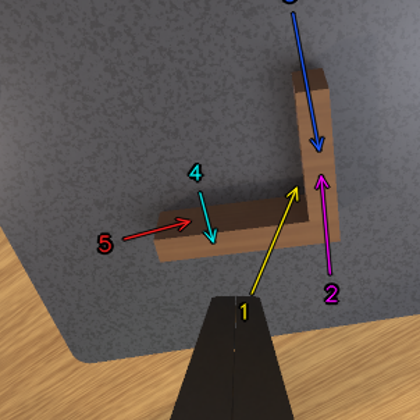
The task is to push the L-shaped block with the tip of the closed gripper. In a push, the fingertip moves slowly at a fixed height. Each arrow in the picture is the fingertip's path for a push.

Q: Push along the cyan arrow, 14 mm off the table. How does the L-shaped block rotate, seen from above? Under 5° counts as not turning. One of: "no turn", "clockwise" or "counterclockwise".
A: counterclockwise
